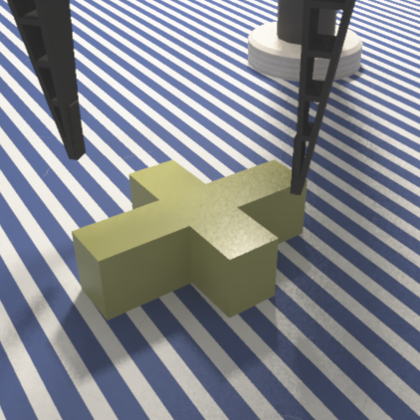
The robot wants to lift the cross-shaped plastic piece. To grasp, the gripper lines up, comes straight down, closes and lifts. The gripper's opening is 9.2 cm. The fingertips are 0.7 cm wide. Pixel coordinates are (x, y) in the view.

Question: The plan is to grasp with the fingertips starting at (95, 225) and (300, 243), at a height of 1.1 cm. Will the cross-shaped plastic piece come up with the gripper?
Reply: Yes
